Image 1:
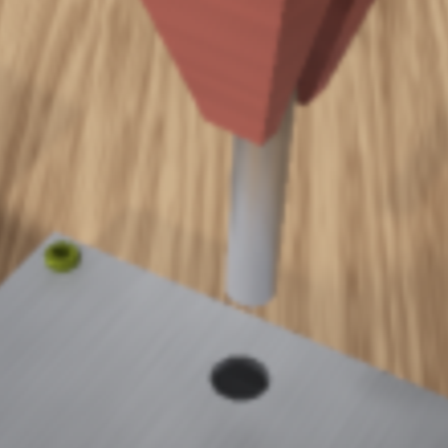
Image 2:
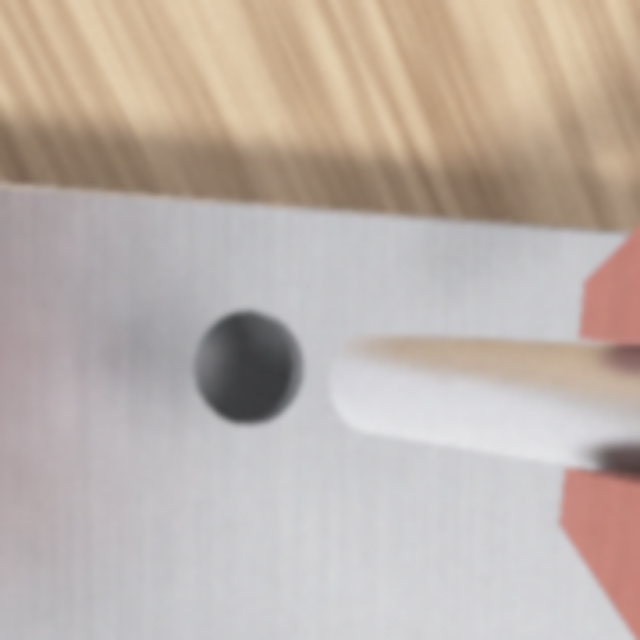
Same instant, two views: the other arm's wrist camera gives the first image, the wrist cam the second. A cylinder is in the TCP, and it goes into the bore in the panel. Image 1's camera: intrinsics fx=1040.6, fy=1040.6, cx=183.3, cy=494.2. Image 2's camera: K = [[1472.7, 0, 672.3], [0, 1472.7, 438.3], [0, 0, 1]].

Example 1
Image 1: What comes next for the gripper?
It's lined up and straight, so guide it straight in.
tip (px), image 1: [251, 288]
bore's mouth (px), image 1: [240, 378]
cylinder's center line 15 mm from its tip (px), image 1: [258, 198]
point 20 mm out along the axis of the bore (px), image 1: [247, 278]
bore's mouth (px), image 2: [250, 368]
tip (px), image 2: [375, 382]
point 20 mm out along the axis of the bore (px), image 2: [374, 381]
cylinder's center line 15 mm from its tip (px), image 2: [495, 394]
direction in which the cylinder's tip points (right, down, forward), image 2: [-0.64, -0.08, 0.76]
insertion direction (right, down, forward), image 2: [-0.64, -0.08, 0.76]
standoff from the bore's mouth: 18.7 mm
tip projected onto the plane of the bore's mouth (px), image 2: [260, 369]
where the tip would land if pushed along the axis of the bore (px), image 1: [244, 380]
